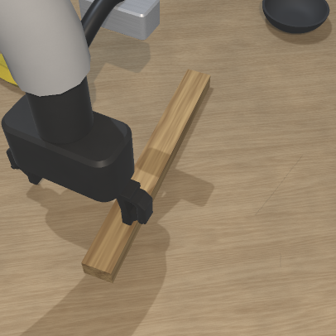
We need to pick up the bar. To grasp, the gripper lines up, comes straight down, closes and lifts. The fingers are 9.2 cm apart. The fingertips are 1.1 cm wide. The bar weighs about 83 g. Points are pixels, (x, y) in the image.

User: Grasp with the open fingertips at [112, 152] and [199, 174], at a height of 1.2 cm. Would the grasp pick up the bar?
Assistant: Yes
